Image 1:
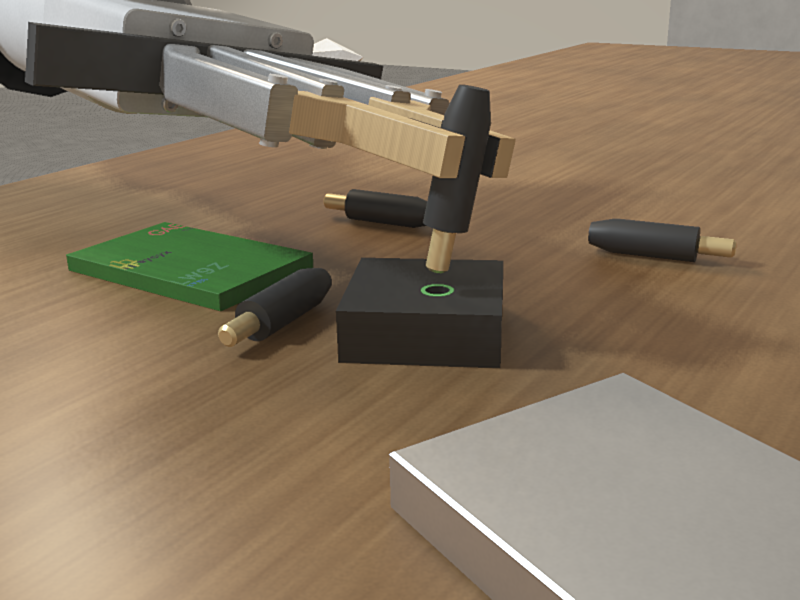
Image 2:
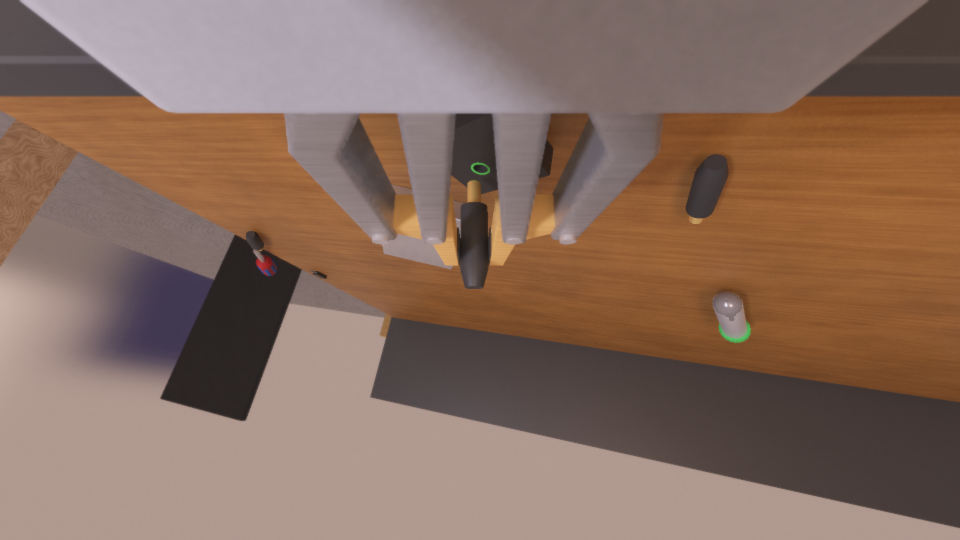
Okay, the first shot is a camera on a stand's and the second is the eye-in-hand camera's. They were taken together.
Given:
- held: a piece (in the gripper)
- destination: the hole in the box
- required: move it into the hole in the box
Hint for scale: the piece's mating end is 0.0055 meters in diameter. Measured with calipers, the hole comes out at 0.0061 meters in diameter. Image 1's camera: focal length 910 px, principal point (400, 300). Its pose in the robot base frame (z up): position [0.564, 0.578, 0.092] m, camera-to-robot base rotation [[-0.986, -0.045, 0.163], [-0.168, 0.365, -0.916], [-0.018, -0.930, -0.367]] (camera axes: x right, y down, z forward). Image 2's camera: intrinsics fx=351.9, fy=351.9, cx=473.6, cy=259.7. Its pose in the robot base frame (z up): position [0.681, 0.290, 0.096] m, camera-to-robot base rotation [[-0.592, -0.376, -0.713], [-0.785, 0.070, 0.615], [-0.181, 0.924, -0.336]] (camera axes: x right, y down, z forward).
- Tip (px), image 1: (436, 270)
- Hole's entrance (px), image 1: (437, 290)
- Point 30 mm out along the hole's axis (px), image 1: (436, 168)
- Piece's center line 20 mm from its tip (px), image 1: (453, 189)
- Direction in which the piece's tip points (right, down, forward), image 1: [-0.18, 0.93, 0.31]
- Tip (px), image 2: (474, 181)
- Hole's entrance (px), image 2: (480, 168)
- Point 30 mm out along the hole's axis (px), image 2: (466, 235)
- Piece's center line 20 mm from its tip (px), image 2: (474, 228)
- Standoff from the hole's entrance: 6 mm
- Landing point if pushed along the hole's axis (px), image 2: (476, 170)
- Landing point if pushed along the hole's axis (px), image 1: (436, 293)

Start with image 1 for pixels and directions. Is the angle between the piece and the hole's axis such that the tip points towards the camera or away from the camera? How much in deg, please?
3.4 degrees towards

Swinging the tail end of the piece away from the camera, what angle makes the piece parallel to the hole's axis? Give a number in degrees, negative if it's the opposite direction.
-3.4

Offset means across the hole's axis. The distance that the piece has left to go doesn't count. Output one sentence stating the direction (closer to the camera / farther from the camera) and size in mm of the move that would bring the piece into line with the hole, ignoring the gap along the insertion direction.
Move it 2 mm farther from the camera.

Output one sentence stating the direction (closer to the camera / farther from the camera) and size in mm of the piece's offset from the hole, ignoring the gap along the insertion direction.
The piece is 2 mm closer to the camera.

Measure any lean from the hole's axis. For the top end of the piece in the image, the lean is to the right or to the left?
right
